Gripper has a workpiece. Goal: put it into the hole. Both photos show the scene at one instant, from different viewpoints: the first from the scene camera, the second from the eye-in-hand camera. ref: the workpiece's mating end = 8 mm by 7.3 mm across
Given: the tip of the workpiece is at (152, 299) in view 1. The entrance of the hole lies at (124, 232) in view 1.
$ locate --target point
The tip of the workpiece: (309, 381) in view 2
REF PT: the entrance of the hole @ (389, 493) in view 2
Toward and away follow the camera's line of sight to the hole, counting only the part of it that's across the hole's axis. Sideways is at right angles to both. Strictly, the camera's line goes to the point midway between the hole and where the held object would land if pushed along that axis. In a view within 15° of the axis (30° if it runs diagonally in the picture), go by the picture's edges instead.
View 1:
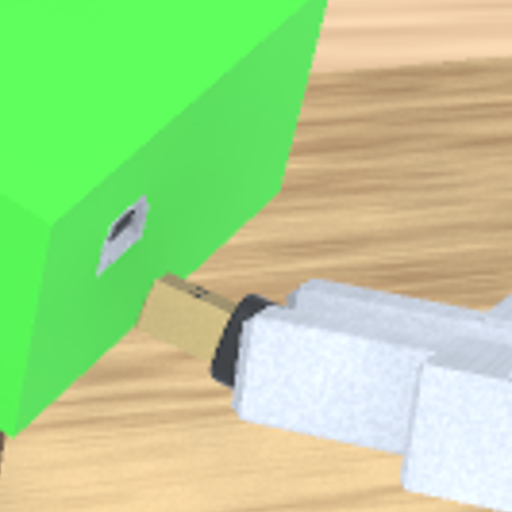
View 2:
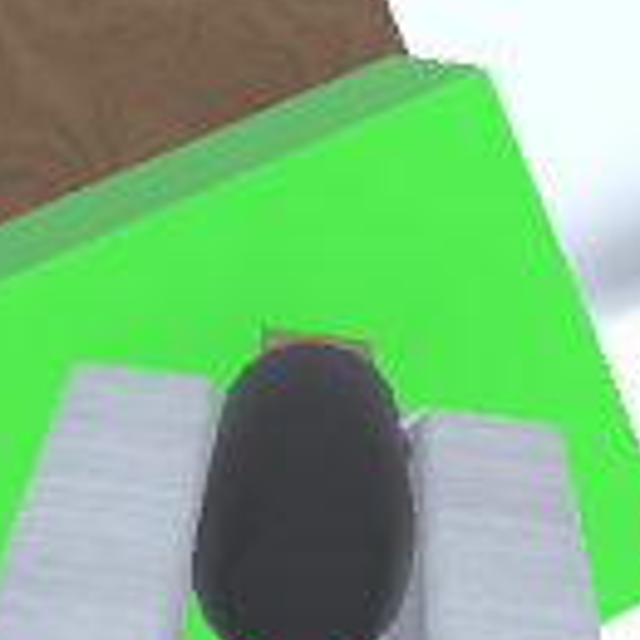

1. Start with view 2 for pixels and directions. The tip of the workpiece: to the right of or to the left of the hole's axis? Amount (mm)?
1.0 mm left
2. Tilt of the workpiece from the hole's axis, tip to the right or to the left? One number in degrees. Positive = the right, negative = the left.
9
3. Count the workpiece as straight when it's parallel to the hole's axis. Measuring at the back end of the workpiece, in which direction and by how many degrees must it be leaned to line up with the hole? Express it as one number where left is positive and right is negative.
-9°
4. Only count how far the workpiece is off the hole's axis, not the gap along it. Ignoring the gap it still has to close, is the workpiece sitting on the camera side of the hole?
Yes
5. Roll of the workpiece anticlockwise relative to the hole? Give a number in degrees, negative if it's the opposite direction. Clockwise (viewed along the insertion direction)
-31
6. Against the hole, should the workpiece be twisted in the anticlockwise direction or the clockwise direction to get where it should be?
anticlockwise
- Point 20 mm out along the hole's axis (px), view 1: (244, 308)
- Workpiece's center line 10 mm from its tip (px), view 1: (217, 329)
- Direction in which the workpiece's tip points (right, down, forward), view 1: [-0.86, -0.41, 0.30]
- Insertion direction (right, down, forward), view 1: [-0.77, -0.51, 0.38]
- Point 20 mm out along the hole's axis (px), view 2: (446, 588)
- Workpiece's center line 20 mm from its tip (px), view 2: (306, 487)
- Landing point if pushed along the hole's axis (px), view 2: (300, 366)
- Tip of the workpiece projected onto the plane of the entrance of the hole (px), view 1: (123, 280)
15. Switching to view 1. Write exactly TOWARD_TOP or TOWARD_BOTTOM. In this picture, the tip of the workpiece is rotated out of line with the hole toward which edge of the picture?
TOWARD_BOTTOM
